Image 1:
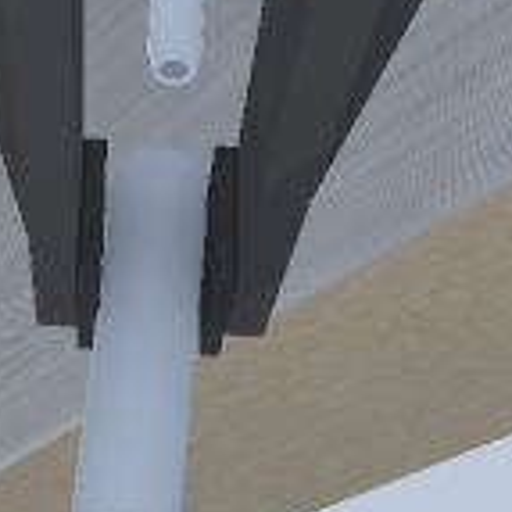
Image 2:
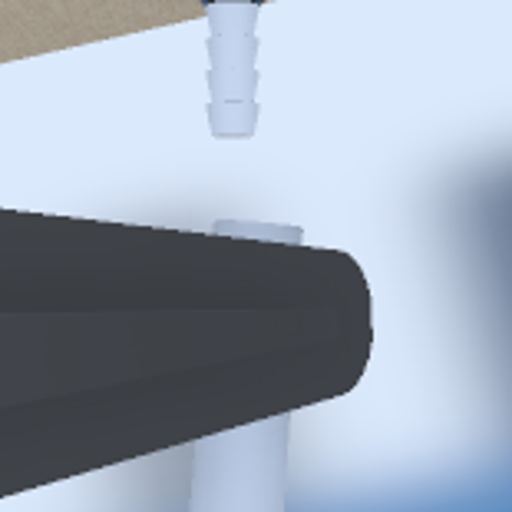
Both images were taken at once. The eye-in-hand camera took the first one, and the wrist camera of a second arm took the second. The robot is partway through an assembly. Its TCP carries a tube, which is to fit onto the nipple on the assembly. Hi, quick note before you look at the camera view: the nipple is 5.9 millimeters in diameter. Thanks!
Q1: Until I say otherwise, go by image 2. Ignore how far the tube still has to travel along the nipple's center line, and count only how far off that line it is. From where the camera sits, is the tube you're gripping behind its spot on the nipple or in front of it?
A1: Behind
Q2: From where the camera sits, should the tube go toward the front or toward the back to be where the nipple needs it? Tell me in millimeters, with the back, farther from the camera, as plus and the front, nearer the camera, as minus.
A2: -4.9 mm
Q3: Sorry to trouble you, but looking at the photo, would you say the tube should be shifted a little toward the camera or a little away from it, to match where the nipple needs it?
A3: toward
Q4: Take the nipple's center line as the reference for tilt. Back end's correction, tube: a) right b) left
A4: a
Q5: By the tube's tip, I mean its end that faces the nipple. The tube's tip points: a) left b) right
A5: b
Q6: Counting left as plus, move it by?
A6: 2.7 mm
